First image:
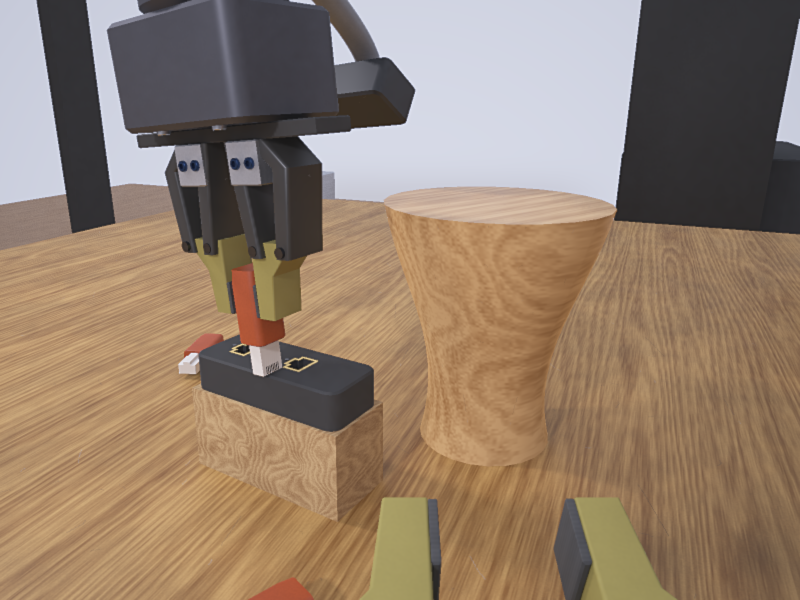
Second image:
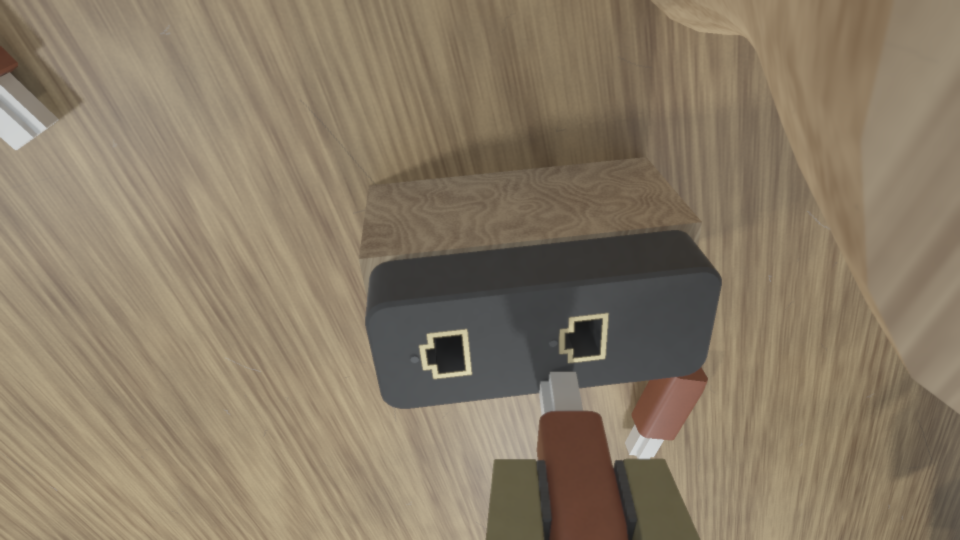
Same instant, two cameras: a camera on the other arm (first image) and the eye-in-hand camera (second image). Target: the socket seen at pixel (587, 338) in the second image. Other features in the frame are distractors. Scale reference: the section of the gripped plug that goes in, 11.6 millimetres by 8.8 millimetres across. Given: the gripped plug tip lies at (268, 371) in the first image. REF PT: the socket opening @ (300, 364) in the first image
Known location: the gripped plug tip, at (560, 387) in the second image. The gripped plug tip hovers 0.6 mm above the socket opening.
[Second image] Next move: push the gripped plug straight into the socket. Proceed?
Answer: Not yet. Tilt the gripped plug's tail end 5 degrees right, pivoting on its tip. Roll it 4 degrees counterclockwise, as seen from its tail end. Shift the gripped plug 10.3 mm right and 13.0 mm towards the camera. Then slide it straight in.
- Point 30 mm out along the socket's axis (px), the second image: (624, 433)
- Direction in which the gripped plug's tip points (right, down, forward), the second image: [0.00, -0.57, 0.82]
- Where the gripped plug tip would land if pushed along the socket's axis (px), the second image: (560, 386)
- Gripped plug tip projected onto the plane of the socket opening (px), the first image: (268, 372)
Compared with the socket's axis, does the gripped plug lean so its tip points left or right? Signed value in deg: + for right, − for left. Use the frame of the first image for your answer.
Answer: 4
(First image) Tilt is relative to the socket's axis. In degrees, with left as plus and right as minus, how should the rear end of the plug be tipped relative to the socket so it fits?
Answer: -4°
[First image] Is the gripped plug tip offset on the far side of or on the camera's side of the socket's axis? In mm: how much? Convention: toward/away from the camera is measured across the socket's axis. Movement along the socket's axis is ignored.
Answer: Camera's side, 6.9 mm
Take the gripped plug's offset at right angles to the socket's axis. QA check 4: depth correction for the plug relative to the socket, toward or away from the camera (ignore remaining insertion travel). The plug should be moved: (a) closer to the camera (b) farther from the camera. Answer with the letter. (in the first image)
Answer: b
